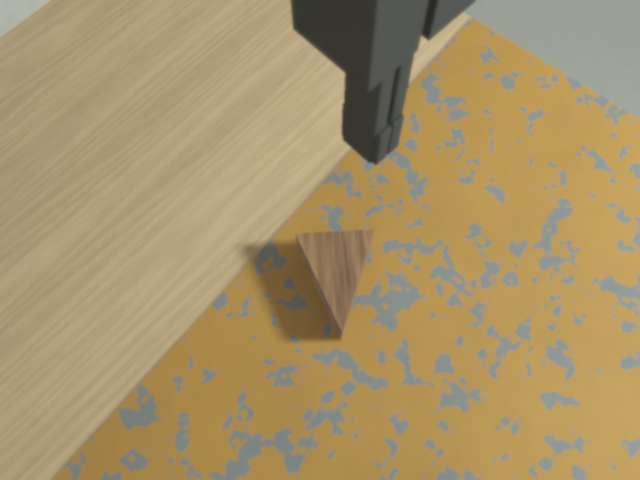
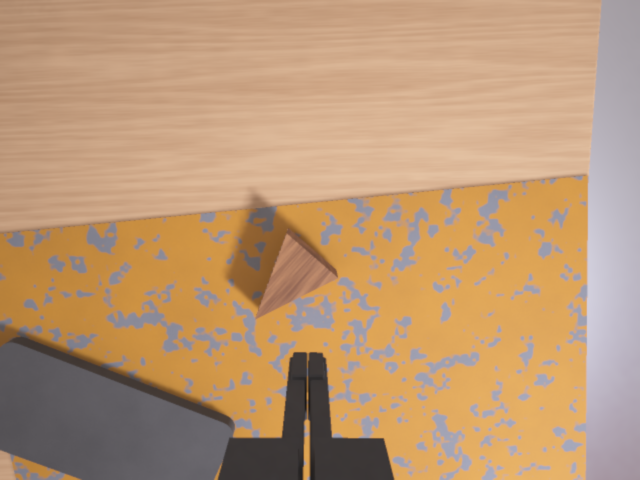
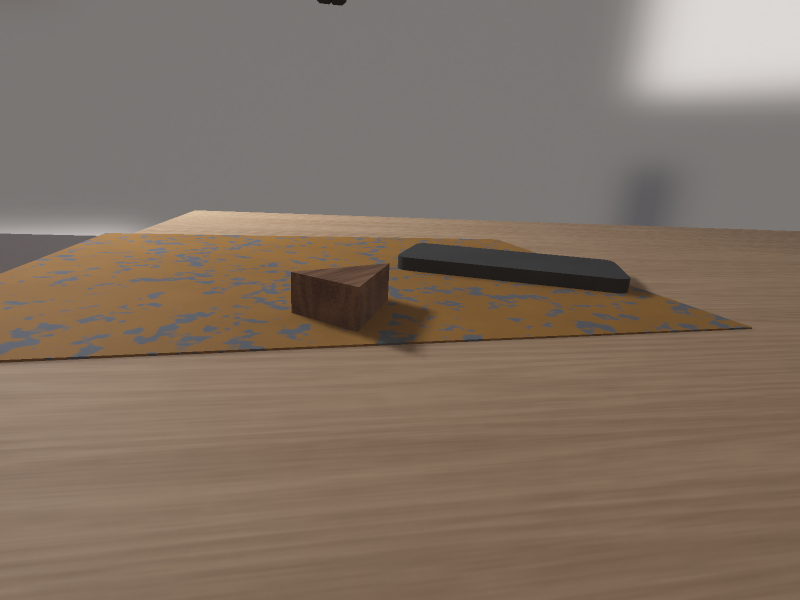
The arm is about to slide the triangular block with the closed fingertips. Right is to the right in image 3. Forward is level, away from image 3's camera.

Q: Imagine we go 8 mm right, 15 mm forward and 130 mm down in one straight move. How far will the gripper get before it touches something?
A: About 112 mm
